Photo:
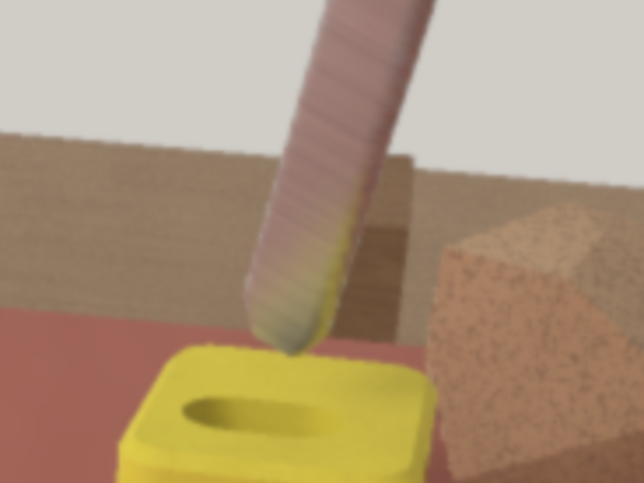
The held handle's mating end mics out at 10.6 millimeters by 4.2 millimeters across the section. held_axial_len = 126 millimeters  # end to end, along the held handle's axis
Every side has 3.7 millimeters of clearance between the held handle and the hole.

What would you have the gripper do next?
Swing the held handle's upper end 9 degrees to the left and 22 degrees away from the viewer, pivoting on its leading end. Twist it 22 degrees anticlockwise, as seen from its upper end. Move the held handle 5.4 mm toward the viewer. Then guide it straight in.
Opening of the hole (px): [263, 416]
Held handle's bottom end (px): [277, 341]
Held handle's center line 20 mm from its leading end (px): [323, 189]
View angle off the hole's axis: 72 degrees
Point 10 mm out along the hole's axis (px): [271, 326]
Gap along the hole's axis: 6.9 mm
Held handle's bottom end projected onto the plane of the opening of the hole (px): [271, 402]
